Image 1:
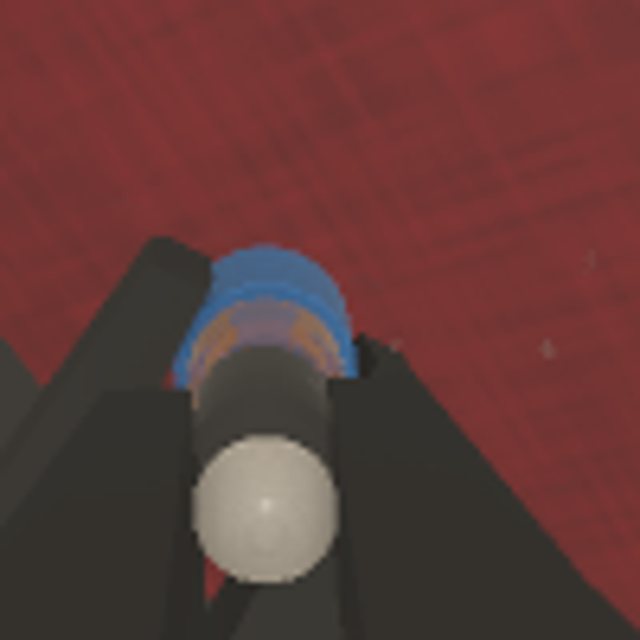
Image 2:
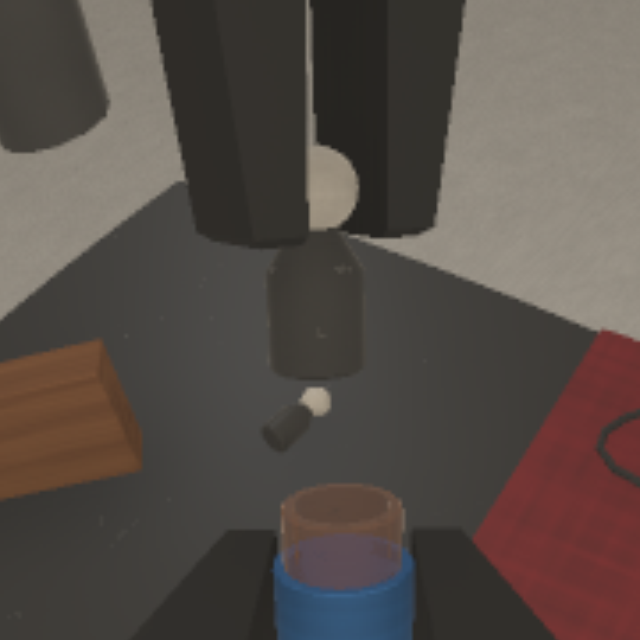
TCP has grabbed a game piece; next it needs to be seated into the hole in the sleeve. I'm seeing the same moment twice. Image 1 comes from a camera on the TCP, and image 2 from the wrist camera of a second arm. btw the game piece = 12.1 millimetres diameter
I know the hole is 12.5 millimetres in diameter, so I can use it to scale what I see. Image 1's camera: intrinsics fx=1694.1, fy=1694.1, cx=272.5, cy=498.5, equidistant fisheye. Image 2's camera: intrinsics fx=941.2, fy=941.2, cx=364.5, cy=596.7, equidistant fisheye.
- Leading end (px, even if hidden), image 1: (263, 409)

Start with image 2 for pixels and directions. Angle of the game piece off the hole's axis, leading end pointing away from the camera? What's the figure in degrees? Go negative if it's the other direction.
0

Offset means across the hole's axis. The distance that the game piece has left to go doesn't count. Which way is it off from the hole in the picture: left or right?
Left

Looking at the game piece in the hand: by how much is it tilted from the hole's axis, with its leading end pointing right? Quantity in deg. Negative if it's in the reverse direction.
0
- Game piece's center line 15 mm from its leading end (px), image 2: (314, 250)
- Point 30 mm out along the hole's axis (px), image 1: (269, 519)
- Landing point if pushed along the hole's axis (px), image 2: (322, 493)
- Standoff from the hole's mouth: 1.7 cm
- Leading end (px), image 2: (318, 368)
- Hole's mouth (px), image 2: (341, 504)

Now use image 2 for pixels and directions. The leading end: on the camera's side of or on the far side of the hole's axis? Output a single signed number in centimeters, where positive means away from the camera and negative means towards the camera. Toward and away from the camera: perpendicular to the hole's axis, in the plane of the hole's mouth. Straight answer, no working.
0.4
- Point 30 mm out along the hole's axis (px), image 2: (335, 268)
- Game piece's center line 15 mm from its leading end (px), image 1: (264, 472)
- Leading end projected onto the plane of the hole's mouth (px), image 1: (262, 352)
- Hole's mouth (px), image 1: (266, 398)
